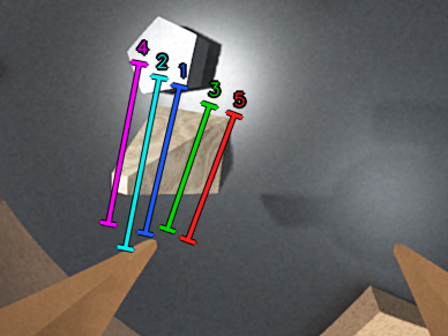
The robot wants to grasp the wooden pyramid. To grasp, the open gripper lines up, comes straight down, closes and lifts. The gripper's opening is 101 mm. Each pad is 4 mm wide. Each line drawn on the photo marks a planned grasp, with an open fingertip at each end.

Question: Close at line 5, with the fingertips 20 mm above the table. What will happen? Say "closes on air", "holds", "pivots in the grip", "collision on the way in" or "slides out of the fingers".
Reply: slides out of the fingers
